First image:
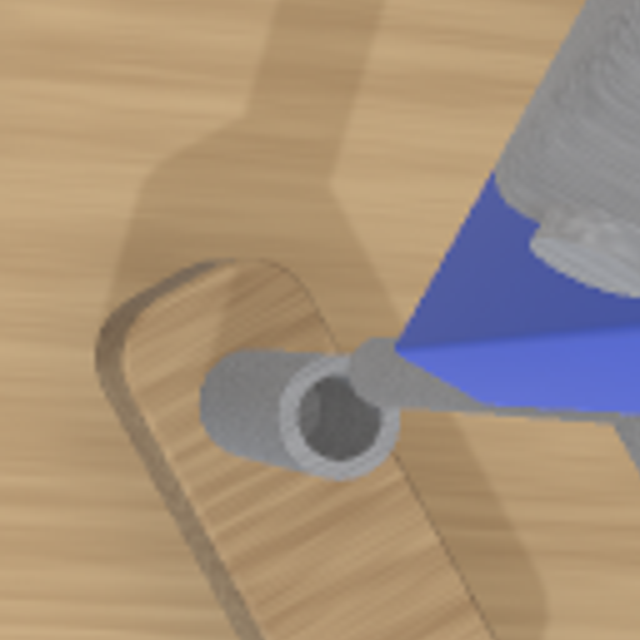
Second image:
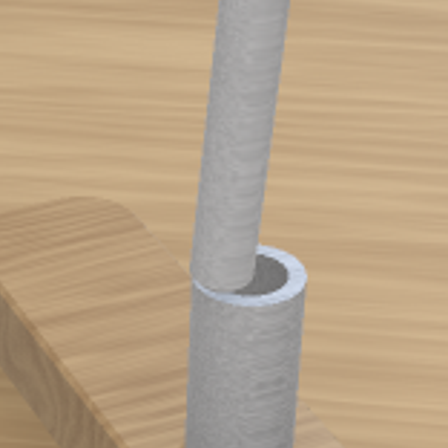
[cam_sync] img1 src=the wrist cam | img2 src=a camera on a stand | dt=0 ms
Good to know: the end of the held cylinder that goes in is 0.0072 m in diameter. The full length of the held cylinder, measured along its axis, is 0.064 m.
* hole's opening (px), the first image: [339, 417]
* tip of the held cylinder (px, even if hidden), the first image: [378, 371]
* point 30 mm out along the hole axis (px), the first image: [492, 441]
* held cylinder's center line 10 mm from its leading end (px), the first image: [419, 372]
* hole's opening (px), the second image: [249, 274]
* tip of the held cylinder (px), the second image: [220, 281]
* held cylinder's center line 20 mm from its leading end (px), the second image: [239, 122]
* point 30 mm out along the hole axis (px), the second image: [263, 27]
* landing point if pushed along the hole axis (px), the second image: [219, 296]
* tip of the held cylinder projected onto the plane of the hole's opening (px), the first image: [369, 370]

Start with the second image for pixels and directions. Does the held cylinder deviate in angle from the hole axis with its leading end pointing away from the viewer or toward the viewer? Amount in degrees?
2° away

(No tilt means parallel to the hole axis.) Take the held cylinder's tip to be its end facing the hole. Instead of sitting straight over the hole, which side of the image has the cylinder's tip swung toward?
Left

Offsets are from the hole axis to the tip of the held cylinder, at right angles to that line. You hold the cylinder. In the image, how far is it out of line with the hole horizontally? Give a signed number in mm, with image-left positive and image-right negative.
+3 mm

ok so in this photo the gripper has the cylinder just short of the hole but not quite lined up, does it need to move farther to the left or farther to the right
farther to the right

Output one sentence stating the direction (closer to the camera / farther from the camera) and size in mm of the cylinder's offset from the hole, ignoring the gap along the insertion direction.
The cylinder is 5 mm closer to the camera.

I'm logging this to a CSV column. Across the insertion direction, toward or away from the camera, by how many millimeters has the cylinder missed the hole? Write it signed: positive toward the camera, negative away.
5
